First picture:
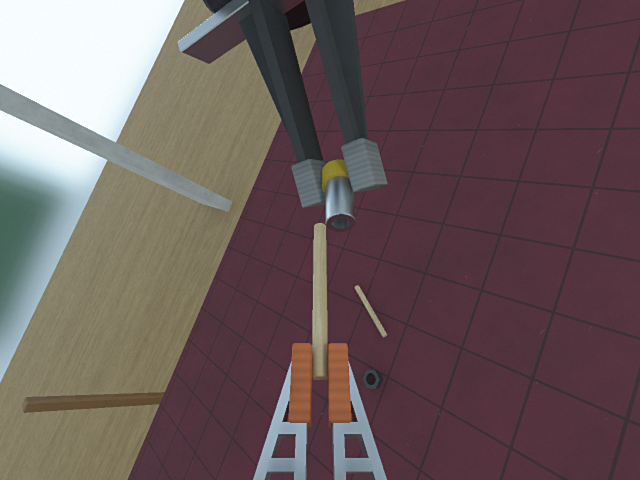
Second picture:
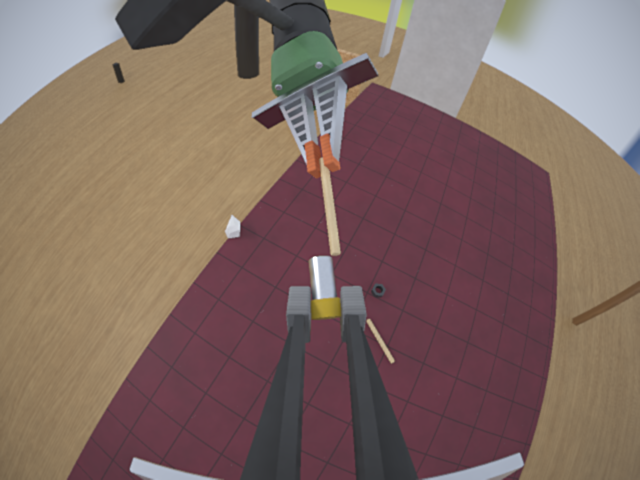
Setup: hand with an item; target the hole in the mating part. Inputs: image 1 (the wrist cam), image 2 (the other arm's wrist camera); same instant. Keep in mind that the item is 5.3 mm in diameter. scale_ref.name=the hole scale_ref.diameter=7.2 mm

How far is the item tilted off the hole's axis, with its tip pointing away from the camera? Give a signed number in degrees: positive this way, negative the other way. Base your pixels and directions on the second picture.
0

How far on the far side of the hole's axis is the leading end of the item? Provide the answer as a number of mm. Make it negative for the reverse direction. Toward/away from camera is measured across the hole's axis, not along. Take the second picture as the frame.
-3

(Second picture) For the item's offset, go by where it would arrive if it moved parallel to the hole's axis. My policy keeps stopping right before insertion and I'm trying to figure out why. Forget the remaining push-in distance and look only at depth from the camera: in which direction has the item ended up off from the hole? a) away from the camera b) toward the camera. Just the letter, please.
b

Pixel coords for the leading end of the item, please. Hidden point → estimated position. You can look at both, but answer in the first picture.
[319, 226]

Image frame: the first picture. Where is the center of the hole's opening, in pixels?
[340, 223]

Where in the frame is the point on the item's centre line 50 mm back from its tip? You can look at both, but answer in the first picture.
[319, 340]

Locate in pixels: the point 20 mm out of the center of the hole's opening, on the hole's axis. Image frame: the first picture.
[342, 262]

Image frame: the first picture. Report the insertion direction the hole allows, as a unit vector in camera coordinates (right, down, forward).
[0.00, -0.80, 0.59]

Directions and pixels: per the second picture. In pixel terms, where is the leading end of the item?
[335, 254]

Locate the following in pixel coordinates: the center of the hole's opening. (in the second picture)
[320, 259]

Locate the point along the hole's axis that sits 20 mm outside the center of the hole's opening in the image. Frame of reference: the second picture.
[316, 225]

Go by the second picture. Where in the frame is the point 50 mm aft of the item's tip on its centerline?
[325, 175]

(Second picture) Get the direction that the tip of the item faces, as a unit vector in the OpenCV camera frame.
[0.10, 0.94, -0.34]

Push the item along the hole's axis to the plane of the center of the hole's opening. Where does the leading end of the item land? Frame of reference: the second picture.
[335, 255]

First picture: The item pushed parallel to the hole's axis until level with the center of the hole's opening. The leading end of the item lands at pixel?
[319, 224]

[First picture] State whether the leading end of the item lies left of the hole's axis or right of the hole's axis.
Left

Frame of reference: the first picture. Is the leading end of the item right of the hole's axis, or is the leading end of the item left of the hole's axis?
Left
